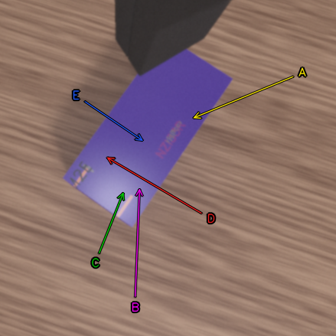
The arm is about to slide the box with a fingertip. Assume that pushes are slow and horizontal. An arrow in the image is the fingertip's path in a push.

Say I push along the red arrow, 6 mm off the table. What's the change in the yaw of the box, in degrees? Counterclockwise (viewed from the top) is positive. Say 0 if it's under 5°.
-47
